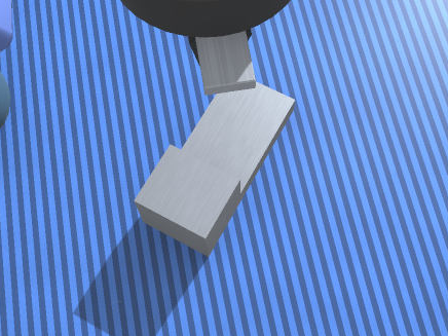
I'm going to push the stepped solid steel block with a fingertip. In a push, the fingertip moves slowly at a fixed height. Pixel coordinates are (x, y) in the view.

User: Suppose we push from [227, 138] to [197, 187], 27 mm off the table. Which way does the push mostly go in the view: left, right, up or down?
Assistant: down

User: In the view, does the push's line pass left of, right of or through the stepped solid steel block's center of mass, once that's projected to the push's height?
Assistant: Through it

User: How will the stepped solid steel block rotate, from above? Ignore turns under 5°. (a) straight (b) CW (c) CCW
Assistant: a
